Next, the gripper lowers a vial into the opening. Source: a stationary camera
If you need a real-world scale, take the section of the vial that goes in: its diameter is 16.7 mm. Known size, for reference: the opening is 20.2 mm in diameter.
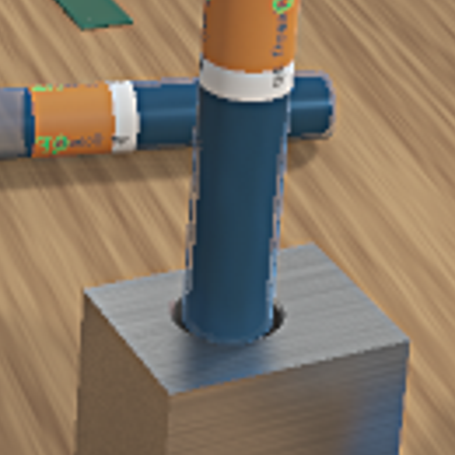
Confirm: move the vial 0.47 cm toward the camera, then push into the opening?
Not yet. That move goes the wrong way. Shift the vial 0.47 cm away from the camera. Then guide it straight in.
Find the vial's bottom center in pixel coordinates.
(226, 323)
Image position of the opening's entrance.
(226, 311)
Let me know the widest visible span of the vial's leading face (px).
81
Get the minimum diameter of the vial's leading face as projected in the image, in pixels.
41
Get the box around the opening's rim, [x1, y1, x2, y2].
[172, 283, 280, 340]
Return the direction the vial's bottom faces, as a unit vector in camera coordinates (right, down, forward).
[-0.08, 0.94, 0.33]
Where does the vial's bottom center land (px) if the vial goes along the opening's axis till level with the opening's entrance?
(226, 325)
